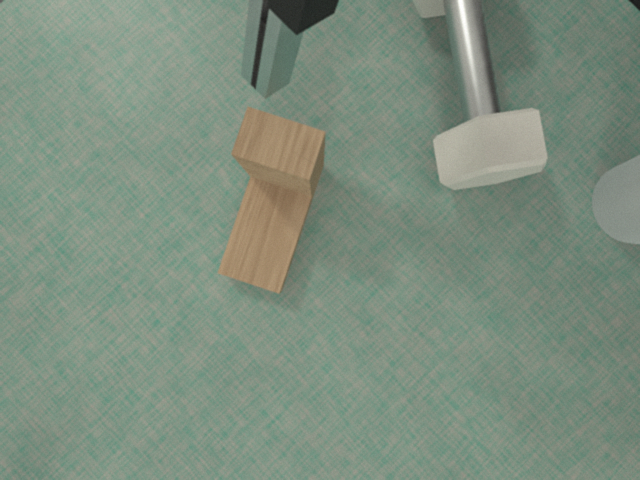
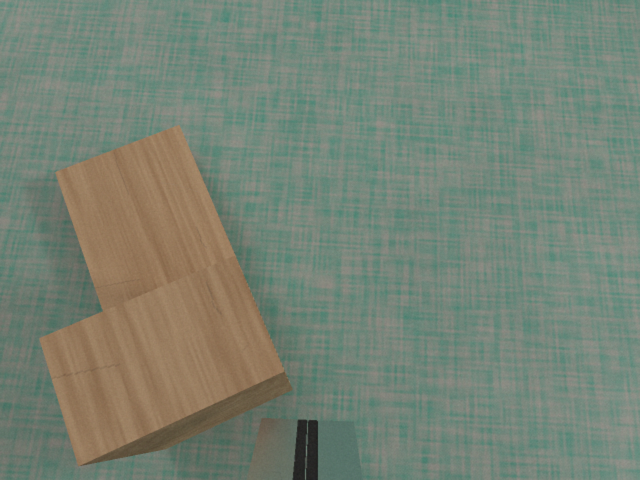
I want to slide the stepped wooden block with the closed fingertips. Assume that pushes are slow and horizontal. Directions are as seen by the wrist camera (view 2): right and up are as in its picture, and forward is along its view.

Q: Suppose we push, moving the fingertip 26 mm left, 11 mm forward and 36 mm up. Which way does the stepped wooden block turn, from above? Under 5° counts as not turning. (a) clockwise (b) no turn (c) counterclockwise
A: c

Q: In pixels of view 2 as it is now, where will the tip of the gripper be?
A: (194, 292)

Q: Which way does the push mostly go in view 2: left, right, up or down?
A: up

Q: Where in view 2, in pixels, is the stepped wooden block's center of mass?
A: (178, 315)
